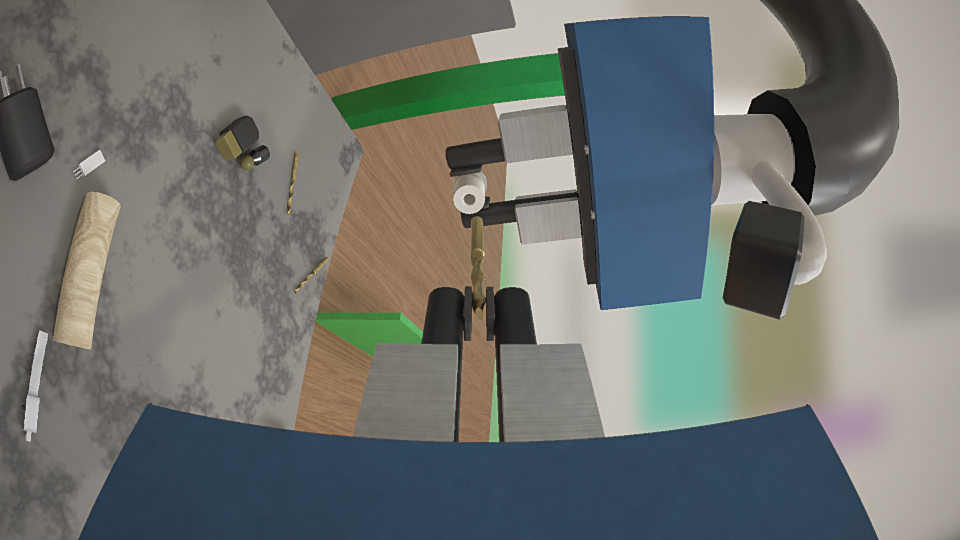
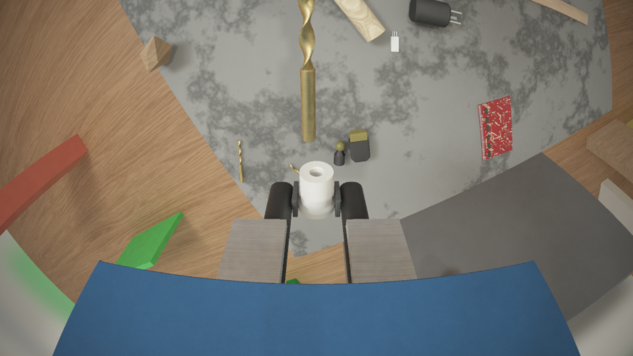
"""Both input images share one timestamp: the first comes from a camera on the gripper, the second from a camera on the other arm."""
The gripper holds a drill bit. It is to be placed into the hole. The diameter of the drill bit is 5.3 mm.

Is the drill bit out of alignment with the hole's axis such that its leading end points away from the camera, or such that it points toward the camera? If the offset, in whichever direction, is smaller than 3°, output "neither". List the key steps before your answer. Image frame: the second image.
If it were straight, the drill bit would be seen about 57° from end-on
It's seen about 56° from end-on
Its rear end leans 57 - 56 = 1° toward the camera, so its leading end points away from the camera
Final answer: neither
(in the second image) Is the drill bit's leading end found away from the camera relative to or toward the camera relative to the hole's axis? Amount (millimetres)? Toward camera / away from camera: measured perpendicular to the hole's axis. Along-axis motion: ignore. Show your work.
The second image: leading end at [309, 139], hole at [316, 171]
The first image: leading end at [476, 221], hole at [469, 199]
Let g be the gap along the axis, d the offset away from the second image's camera, and s the offset to the right in the second image
s ≈ -2.9 mm
In the second image it looks 12.7 mm out along the axis: 0.77 g + 0.64 d + 0.01 s = 12.7
In the first image it looks 4.0 mm across the axis (right is positive): -0.96 d - 0.28 s = 4.0
Solving: g = 19.3 mm, d = -3.3 mm
Final answer: 3.3 mm toward
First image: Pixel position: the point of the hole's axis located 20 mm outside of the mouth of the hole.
[468, 217]
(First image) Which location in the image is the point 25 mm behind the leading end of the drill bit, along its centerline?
[477, 249]
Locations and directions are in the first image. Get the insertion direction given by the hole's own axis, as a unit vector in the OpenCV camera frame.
[0.00, -0.55, 0.84]
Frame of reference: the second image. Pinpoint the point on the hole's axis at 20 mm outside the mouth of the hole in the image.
[316, 133]
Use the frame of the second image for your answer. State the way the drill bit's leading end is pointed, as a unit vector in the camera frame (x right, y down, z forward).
[0.00, 0.74, 0.67]
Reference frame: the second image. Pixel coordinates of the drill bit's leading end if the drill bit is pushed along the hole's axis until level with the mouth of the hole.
[310, 176]
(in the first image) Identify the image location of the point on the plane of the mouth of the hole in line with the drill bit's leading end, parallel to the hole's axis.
[477, 203]
